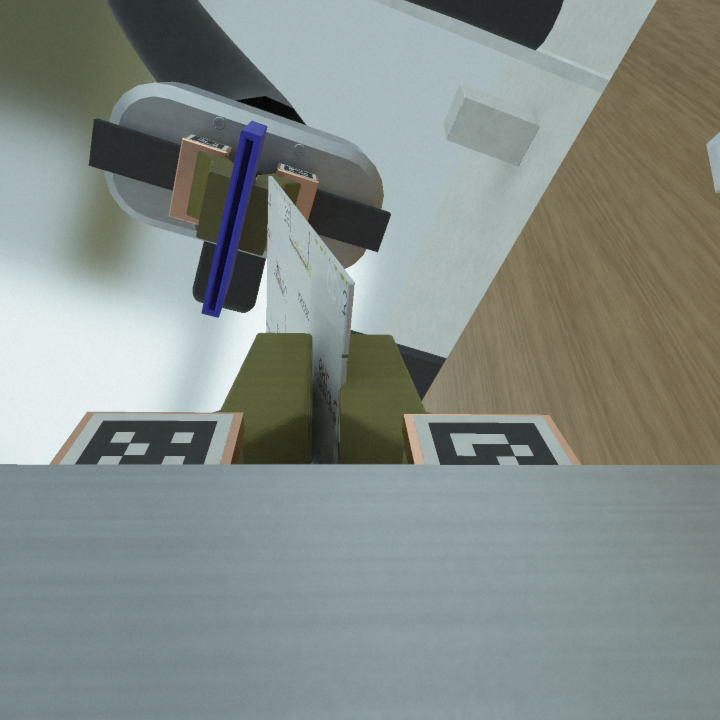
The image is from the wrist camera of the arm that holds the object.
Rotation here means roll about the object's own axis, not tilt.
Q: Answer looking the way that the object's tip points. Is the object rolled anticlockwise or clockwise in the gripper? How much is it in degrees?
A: Clockwise, 3°
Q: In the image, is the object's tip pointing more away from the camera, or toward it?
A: Away
